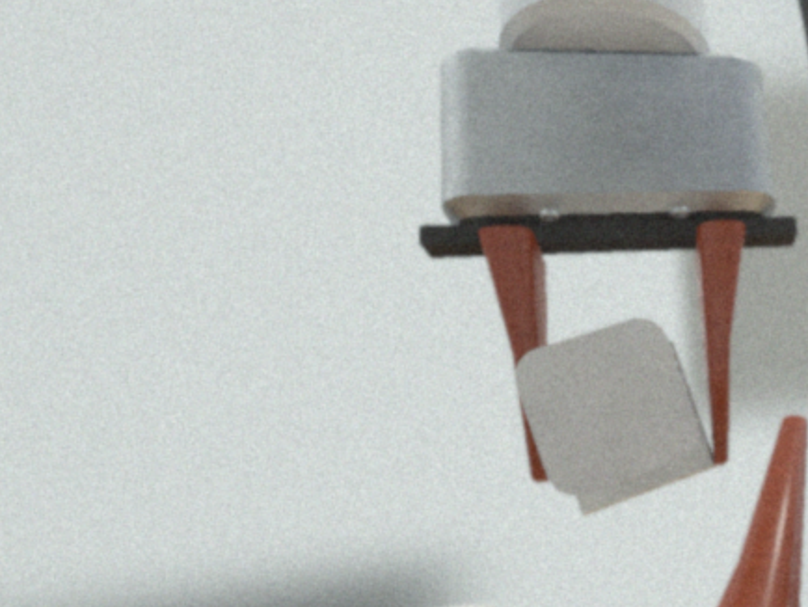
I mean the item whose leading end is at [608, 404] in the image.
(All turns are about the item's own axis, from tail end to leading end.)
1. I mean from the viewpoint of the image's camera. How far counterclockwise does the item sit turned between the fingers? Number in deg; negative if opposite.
15
